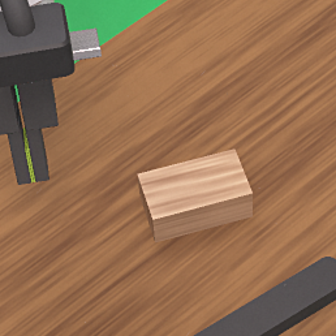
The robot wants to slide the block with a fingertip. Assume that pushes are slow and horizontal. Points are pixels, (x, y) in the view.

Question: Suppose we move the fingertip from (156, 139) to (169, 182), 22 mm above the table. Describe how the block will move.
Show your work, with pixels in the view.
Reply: In the view, it goes mostly down.
The center of mass is at (195, 195). Projected to the push's height, it's at (194, 187).
The push's line passes left of the center of mass.
Pushing down, left of the center of mass, turns it counterclockwise.
Answer: It slides, and turns counterclockwise by about 20° (seen from above).
